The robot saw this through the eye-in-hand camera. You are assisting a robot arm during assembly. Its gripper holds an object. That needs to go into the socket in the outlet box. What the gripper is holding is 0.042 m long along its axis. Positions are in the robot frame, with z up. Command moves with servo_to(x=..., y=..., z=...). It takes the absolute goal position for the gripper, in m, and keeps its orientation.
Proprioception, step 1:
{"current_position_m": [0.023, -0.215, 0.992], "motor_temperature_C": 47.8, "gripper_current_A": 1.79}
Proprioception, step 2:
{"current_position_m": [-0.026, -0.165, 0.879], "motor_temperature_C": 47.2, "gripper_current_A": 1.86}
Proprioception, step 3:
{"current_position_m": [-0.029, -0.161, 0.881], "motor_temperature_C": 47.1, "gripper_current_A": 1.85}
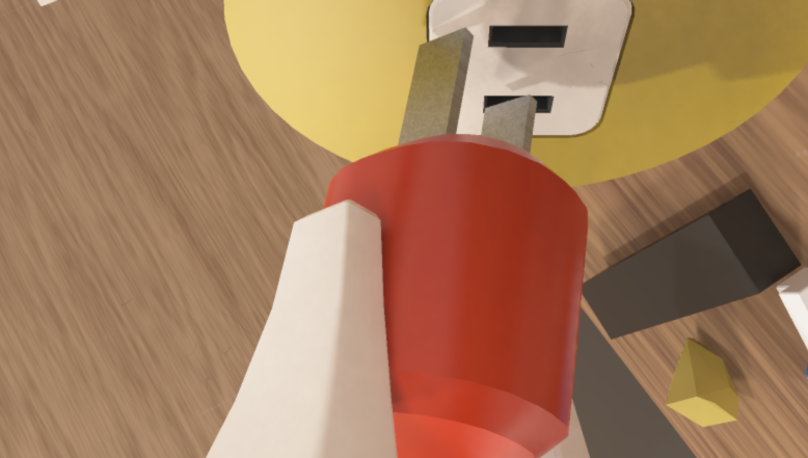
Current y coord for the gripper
-0.161
